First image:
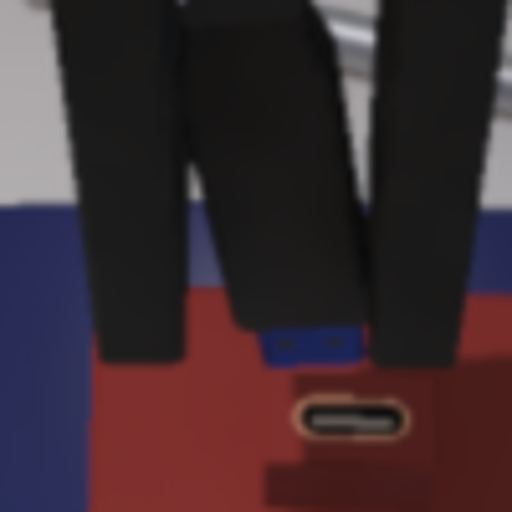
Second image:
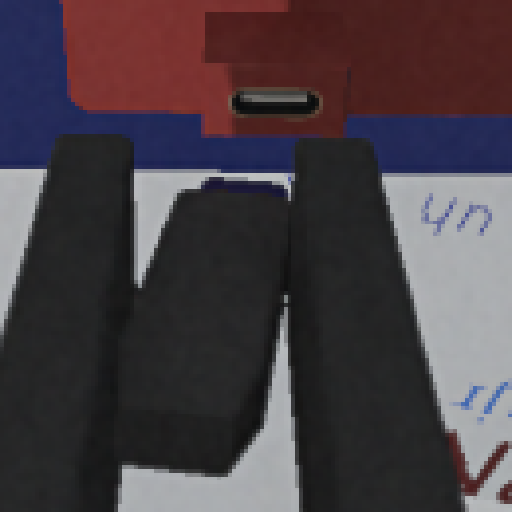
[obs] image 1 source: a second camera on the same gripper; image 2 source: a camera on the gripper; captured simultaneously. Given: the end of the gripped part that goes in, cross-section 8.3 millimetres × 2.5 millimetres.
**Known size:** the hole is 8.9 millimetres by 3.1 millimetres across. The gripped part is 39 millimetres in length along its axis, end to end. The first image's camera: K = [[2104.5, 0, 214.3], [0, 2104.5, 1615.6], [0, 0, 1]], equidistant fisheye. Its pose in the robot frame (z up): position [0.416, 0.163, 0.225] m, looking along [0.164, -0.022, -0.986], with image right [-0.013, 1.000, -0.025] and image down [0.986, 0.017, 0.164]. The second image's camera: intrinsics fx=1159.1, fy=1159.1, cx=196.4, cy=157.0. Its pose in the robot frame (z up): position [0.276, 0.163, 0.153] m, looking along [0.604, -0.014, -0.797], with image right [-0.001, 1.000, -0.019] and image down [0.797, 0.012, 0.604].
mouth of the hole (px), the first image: x=351, y=418
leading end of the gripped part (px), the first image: x=315, y=356
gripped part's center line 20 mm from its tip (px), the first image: x=281, y=188
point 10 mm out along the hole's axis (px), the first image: x=356, y=371
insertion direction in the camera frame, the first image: [0.02, -0.16, 0.99]
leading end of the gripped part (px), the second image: x=244, y=191
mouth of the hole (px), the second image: x=275, y=103
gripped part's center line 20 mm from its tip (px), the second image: x=214, y=296
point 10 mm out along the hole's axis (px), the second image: x=279, y=162
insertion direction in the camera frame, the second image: [0.02, -0.60, 0.80]
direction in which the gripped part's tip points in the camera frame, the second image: [0.15, -0.38, 0.91]
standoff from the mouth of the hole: 14 mm
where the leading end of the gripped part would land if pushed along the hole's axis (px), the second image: x=242, y=106
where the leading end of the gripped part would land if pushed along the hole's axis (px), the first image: x=311, y=422
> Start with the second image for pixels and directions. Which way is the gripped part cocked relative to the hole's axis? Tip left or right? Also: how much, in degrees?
7 degrees right
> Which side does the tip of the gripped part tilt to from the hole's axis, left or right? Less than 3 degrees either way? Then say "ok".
right
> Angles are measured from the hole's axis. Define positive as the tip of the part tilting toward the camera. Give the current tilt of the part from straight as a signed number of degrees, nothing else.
-15
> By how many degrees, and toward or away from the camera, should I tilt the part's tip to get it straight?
15 degrees, toward the camera.
